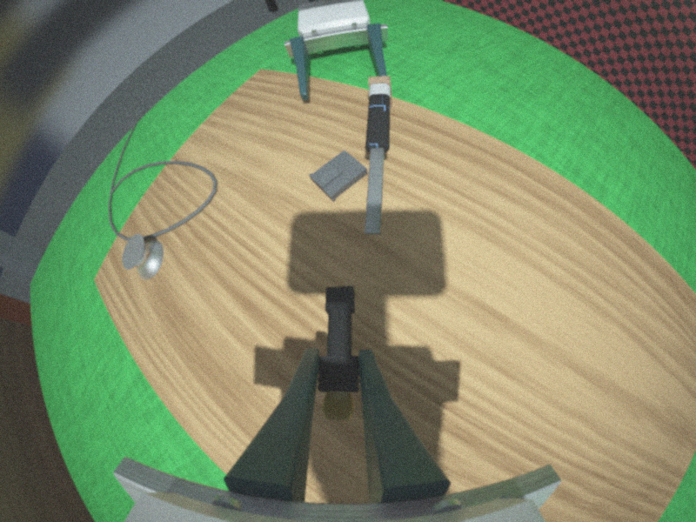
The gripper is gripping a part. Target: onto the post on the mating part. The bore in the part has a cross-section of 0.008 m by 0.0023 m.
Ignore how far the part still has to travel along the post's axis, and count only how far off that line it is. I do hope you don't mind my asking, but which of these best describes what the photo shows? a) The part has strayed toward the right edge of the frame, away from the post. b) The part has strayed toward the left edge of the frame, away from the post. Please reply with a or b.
b
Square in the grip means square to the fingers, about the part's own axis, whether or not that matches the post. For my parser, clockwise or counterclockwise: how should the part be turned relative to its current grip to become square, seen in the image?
clockwise
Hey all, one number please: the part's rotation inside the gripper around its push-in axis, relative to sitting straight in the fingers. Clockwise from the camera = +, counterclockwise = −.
-11°
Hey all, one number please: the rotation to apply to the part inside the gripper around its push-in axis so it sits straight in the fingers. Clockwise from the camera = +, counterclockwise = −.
11°
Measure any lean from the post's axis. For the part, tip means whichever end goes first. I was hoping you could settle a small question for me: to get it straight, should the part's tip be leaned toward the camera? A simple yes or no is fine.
Yes
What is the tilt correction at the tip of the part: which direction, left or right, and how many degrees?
Right, 5°
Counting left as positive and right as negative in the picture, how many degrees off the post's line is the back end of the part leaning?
-5°
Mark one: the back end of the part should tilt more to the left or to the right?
left
